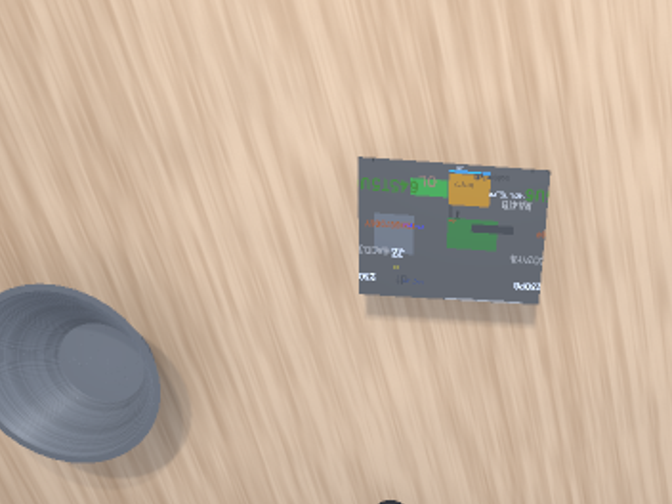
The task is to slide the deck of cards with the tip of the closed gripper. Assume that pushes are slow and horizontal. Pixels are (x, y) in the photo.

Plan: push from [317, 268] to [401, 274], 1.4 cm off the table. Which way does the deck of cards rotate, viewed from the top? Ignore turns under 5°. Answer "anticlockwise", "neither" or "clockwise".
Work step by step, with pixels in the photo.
In the photo, it goes mostly right.
The center of mass is at [453, 233].
The push's line passes below the center of mass.
Pushing right, below the center of mass, turns it counterclockwise.
Answer: anticlockwise
